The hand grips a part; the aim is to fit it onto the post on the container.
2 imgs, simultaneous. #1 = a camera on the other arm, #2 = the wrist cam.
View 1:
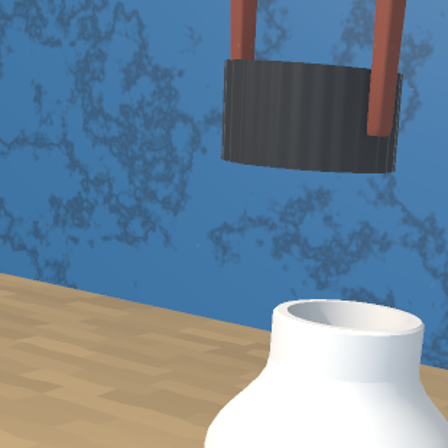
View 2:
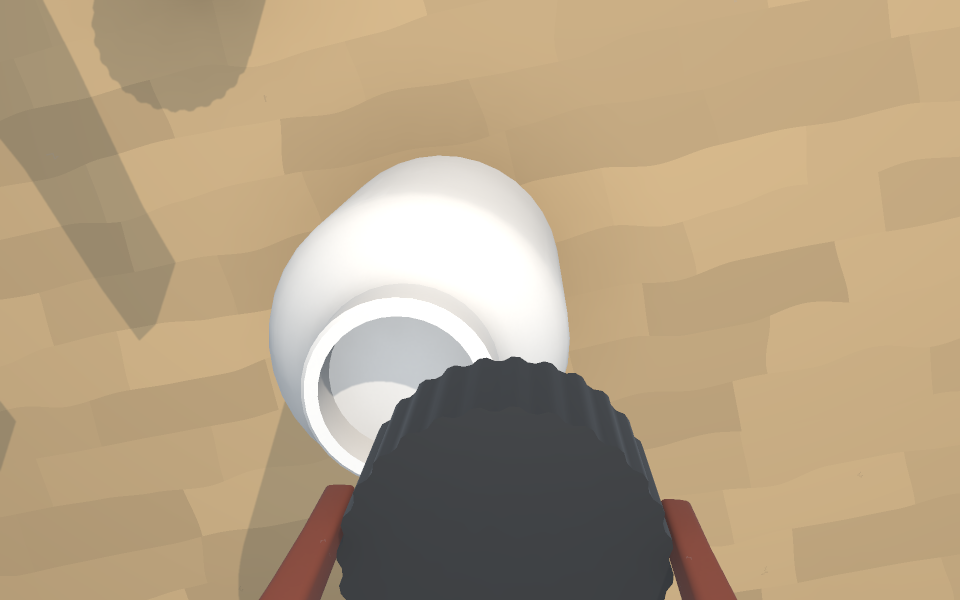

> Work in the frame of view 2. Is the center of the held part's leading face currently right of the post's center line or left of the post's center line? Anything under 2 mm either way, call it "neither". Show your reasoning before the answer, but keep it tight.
Leading end at (506, 494), post at (399, 395)
Gap along the axis ≈ 40.0 mm
Pushed straight on, it lands at (509, 414)
Its miss has a component of 112.3 px right
Scale that way ≈ 4.61 px/mm
Offset = 112.3 / 4.61 = 24.4 mm
Final answer: Right
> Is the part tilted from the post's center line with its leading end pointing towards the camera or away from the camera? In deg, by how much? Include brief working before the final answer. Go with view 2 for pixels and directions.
If it were straight, the part would be seen about 25° from end-on
It's seen about 23° from end-on
Its tail end leans 25 - 23 = 2° towards the camera, so its leading end points away from the camera
Final answer: Away, 2 deg
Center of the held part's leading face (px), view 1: (308, 164)
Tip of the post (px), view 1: (349, 314)
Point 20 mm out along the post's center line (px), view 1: (356, 244)
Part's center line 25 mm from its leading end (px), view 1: (313, 76)
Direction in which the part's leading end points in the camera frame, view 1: [-0.07, 0.96, 0.26]
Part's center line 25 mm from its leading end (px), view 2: (504, 560)
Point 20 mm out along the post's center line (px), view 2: (387, 430)
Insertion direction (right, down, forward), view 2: [0.04, -0.25, 0.97]
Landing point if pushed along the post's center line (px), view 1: (297, 297)
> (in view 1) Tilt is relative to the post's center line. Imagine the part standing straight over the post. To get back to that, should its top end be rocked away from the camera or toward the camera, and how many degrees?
Away from the camera, 2 degrees.
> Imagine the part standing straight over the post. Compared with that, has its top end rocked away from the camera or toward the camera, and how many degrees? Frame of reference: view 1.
Toward the camera, 2 degrees.
